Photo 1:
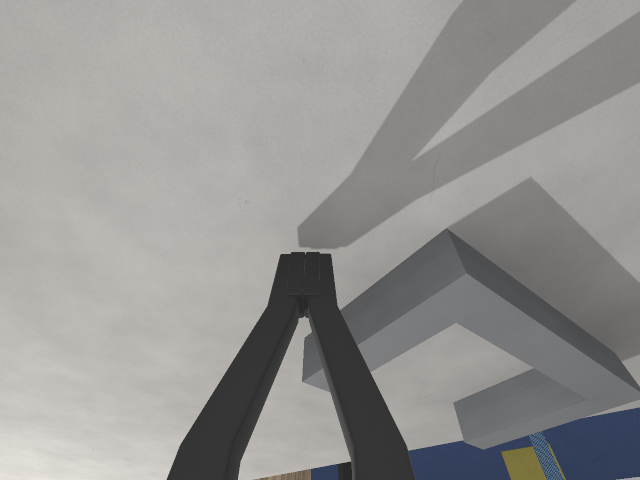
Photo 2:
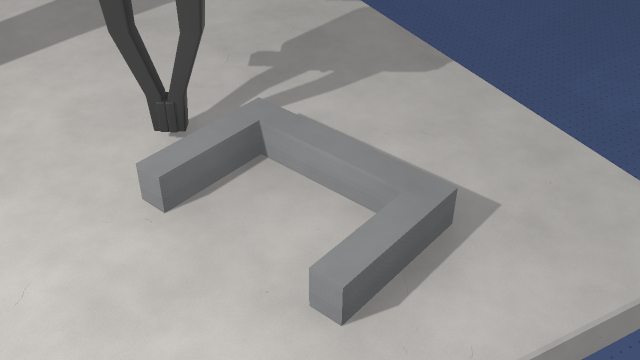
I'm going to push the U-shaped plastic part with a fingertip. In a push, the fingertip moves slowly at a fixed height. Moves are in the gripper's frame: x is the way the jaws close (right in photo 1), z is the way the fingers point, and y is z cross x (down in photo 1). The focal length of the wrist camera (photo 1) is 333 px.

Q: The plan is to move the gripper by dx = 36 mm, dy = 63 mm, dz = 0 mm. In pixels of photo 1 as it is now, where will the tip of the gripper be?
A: [374, 342]

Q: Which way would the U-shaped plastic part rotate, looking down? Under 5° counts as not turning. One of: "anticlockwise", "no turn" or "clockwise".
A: anticlockwise
